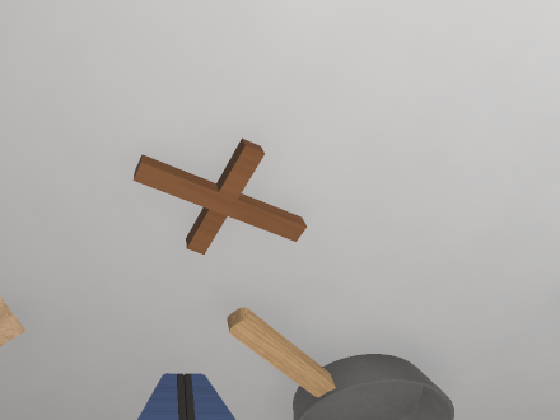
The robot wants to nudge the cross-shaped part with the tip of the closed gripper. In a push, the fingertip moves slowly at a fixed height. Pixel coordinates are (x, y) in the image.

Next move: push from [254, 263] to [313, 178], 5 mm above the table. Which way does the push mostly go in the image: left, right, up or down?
up

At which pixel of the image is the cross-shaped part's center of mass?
[222, 199]

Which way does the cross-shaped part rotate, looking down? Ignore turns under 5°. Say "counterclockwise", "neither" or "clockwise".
counterclockwise
